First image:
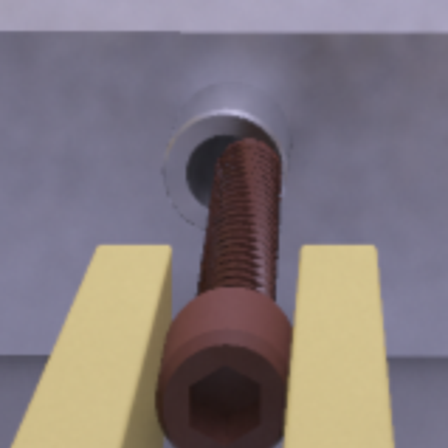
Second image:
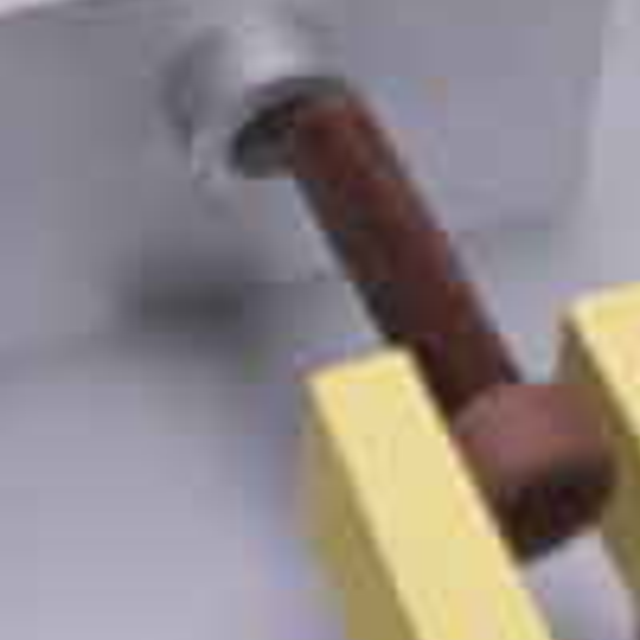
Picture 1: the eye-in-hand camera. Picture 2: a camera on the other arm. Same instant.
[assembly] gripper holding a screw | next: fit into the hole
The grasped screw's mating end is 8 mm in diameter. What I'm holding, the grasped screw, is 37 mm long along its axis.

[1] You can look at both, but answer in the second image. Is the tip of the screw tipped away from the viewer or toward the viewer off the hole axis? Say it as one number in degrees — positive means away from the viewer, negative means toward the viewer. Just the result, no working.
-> -1
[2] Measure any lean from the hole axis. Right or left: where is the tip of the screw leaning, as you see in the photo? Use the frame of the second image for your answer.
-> left
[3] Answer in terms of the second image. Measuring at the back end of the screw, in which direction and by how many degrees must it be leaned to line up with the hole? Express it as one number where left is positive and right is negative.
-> +2°
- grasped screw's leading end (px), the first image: [248, 171]
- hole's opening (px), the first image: [224, 173]
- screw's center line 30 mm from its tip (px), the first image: [230, 353]
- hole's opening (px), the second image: [282, 138]
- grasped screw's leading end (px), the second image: [326, 134]
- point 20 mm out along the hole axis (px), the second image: [382, 336]
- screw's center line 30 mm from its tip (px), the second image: [500, 440]
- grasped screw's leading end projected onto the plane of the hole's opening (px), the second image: [318, 119]
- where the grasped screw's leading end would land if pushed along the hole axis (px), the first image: [249, 164]
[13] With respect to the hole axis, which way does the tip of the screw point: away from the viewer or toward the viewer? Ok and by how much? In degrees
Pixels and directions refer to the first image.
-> 0°
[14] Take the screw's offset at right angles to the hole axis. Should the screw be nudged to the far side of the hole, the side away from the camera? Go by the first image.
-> Yes
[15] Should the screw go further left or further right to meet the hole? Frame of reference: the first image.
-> left
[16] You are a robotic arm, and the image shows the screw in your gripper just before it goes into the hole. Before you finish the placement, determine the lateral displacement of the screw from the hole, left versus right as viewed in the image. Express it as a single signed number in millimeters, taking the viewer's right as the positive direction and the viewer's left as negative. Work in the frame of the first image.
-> +2.7 mm
